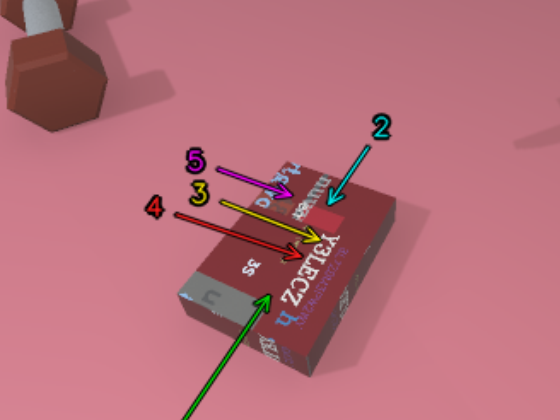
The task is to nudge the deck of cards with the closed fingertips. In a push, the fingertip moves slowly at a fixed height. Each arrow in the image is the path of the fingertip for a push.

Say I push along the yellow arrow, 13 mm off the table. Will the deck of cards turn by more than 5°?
Yes

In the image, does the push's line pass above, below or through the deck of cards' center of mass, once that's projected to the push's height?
Above it

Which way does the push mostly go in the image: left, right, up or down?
right
